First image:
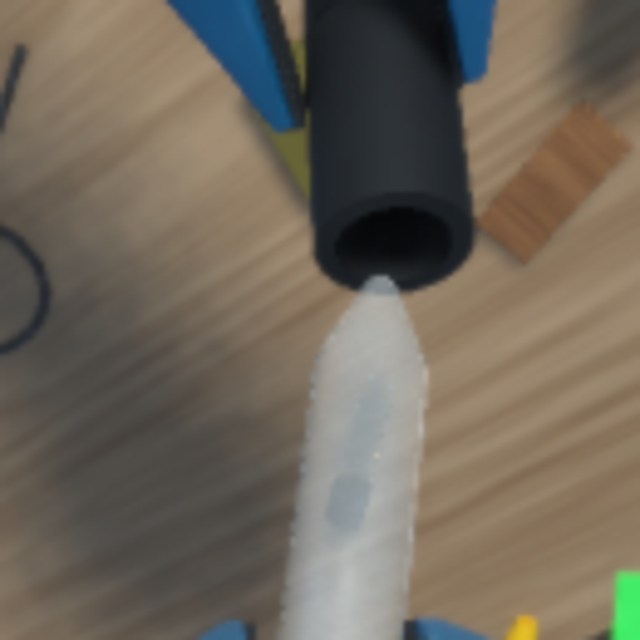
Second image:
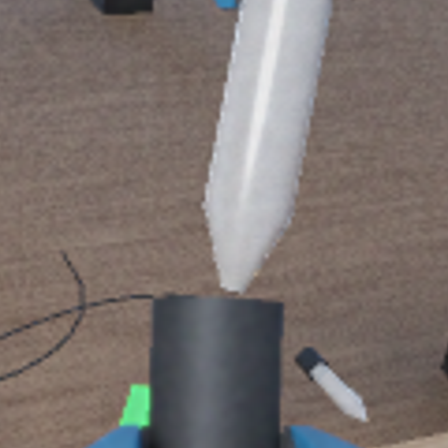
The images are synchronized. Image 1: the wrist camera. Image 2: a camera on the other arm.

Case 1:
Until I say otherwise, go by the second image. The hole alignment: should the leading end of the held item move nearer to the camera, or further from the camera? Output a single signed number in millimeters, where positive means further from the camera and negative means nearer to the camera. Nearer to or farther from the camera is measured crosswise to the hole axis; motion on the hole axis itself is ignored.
-4
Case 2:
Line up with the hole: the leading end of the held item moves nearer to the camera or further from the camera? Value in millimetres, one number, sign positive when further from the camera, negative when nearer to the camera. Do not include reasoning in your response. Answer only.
-4
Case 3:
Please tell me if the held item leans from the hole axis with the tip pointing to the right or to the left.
left
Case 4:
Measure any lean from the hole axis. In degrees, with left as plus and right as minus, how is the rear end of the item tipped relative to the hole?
-9°
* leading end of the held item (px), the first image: x=380, y=283
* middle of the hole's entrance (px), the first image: x=393, y=246
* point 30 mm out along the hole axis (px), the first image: x=413, y=506
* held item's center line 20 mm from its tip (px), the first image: x=361, y=450
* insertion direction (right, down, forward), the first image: [-0.01, -0.91, 0.42]
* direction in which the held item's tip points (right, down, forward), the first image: [0.14, -0.92, 0.37]
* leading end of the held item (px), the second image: x=232, y=291
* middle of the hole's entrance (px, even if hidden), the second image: x=217, y=302
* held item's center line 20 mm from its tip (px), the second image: x=260, y=141
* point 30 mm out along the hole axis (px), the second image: x=224, y=67
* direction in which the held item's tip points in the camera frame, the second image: [-0.18, 0.98, 0.01]
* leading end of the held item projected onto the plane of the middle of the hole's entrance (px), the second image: x=232, y=304
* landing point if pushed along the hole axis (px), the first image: x=379, y=269
